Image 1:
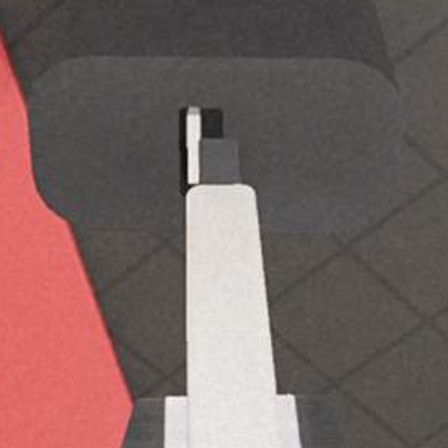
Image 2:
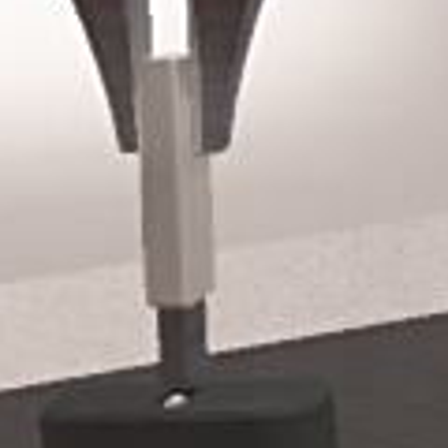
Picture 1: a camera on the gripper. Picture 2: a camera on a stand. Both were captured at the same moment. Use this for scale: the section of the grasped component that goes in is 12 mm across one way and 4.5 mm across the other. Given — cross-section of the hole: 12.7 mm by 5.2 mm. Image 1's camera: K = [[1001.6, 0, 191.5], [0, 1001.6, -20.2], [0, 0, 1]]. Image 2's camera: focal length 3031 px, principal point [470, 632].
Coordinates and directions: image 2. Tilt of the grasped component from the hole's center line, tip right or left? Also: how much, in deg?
3° left

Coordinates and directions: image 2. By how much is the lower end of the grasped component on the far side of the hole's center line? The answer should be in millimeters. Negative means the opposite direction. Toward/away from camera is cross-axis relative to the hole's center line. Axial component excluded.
-1.9

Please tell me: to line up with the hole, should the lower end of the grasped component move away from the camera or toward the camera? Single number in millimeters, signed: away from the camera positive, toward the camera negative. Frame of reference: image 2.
1.9

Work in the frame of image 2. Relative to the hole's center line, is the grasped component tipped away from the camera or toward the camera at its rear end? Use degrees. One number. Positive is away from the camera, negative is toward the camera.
-1

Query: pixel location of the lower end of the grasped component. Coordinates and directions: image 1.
[217, 181]

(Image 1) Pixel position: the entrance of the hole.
[201, 153]

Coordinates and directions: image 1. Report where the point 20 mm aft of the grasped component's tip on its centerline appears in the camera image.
[223, 299]

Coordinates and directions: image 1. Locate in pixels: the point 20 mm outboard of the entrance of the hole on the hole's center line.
[194, 263]

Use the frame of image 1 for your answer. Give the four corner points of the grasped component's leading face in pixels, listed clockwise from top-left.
[197, 137], [236, 137], [236, 222], [198, 223]

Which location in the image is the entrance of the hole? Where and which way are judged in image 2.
[176, 396]

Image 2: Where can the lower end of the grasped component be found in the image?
[184, 374]

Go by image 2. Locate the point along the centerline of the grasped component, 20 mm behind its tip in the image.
[179, 247]

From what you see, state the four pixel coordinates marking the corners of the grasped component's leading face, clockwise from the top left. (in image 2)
[159, 382], [182, 366], [209, 367], [187, 382]

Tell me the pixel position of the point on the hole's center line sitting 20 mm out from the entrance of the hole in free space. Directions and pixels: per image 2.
[164, 270]

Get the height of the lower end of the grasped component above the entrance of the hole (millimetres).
3.7

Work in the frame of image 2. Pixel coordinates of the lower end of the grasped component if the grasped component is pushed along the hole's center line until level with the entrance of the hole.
[186, 397]

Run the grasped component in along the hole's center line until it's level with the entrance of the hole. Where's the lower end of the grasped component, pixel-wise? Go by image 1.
[218, 162]
